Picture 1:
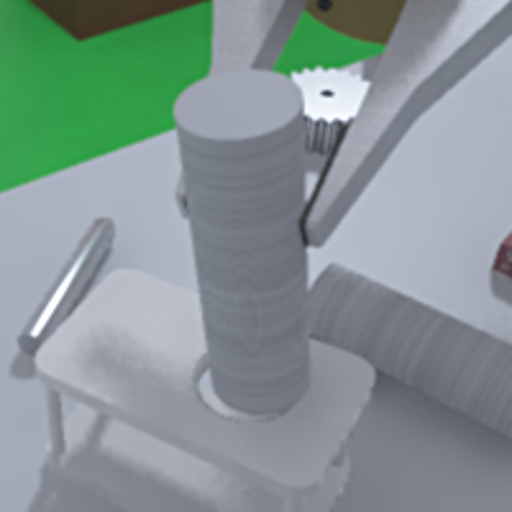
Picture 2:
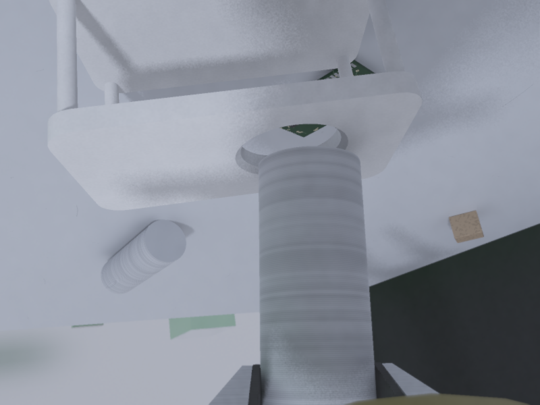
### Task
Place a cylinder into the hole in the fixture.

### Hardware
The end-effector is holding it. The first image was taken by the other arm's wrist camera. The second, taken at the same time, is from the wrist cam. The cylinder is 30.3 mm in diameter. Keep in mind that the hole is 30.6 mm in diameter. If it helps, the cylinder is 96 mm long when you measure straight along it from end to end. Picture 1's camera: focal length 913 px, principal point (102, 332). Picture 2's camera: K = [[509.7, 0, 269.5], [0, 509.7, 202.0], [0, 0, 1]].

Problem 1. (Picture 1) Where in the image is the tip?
(260, 376)
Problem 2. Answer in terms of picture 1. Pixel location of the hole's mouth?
(247, 379)
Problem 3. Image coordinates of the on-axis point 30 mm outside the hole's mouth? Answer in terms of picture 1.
(255, 311)
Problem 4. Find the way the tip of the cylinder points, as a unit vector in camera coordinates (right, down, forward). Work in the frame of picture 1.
[0.17, 0.70, 0.69]
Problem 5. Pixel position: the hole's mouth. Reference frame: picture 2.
(291, 152)
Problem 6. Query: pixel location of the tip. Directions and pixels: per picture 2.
(309, 165)
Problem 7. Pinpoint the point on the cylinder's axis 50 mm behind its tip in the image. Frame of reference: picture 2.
(315, 338)
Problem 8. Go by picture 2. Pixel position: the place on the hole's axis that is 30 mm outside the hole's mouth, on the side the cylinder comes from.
(308, 248)
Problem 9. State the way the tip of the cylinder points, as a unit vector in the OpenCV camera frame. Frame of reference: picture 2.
[-0.01, -0.96, 0.28]
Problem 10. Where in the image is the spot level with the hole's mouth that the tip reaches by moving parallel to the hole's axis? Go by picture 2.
(306, 151)
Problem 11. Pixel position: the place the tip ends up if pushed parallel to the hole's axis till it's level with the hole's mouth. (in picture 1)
(259, 387)
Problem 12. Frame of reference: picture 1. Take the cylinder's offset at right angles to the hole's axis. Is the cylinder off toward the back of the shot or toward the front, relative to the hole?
Toward the front
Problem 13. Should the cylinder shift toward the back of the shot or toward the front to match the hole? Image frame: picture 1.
Toward the back
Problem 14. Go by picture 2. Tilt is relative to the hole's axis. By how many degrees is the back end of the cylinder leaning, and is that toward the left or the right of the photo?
8°, toward the left.
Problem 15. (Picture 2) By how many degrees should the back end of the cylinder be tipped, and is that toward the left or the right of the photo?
8°, toward the right.
